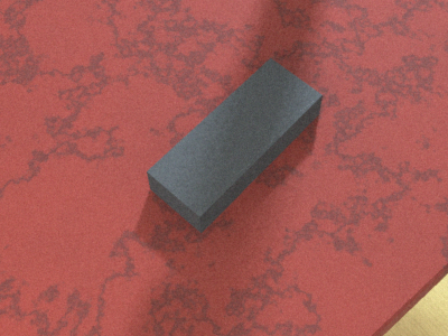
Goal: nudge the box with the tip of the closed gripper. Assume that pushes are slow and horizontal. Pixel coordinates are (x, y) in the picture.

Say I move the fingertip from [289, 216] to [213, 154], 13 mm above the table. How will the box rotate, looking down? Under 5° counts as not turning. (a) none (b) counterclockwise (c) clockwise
c
